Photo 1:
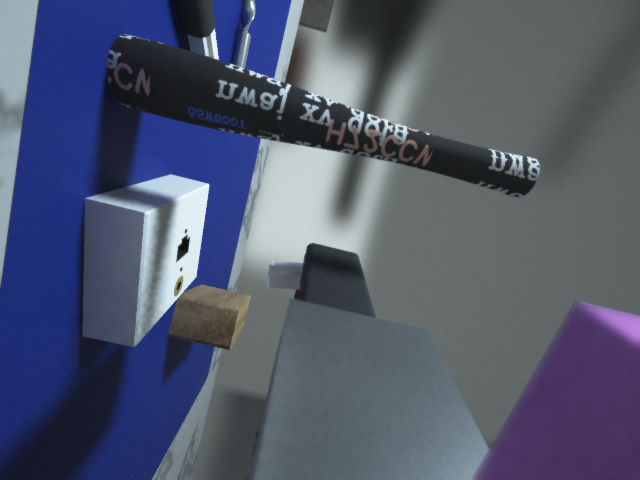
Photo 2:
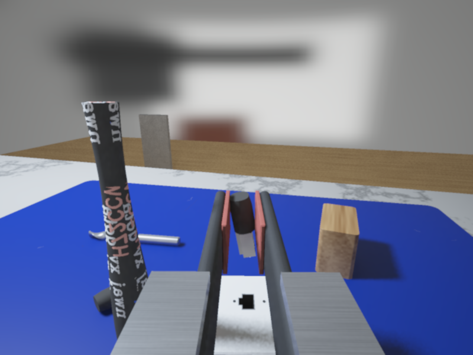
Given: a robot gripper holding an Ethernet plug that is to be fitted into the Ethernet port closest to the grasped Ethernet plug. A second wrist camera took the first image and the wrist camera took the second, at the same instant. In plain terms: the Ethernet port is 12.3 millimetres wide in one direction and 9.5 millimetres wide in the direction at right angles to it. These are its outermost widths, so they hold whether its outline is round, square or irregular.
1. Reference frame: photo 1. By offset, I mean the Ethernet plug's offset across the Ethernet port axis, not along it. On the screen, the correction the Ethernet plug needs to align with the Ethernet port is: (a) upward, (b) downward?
(a) upward

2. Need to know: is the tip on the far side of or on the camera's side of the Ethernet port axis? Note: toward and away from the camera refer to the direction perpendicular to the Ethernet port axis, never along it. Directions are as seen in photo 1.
camera's side

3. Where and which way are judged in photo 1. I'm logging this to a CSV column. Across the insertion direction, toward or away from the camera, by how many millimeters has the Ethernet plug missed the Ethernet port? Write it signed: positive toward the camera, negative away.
3.9

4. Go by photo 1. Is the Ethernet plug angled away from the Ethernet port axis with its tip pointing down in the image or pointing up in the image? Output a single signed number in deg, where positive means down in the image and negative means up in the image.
+8.7

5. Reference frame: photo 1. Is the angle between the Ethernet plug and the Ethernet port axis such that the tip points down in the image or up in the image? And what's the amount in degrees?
down, 8.7°

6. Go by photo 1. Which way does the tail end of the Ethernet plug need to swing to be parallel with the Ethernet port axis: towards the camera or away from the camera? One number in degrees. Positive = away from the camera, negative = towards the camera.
+5.0
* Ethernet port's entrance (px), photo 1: (183, 249)
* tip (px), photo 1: (270, 274)
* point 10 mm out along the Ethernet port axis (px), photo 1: (205, 254)
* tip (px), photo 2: (249, 250)
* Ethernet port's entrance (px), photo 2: (248, 301)
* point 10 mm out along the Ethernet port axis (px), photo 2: (248, 288)
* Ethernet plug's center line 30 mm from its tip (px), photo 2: (240, 203)
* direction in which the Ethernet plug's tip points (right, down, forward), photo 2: [0.18, 0.93, 0.32]
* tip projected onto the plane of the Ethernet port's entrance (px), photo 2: (248, 307)
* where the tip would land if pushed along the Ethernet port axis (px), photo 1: (178, 253)

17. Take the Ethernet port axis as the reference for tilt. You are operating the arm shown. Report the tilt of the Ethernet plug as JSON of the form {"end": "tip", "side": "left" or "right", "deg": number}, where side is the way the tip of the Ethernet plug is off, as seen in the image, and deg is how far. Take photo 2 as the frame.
{"end": "tip", "side": "right", "deg": 10.0}

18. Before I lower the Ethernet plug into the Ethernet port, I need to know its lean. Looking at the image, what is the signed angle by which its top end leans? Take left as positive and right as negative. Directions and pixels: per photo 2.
10.0°
